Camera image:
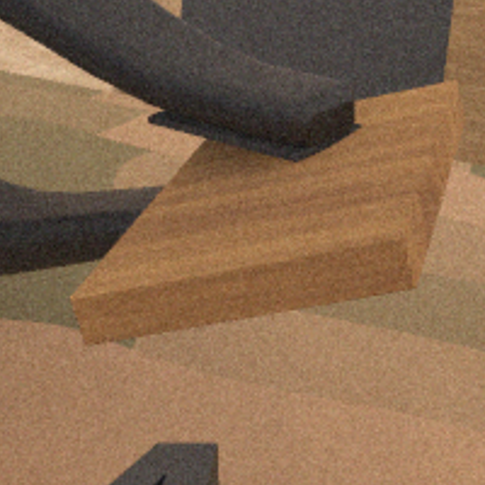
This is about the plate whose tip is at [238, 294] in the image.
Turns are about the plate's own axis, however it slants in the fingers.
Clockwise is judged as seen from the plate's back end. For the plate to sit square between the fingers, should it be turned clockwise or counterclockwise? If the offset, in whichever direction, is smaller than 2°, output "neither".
Counterclockwise
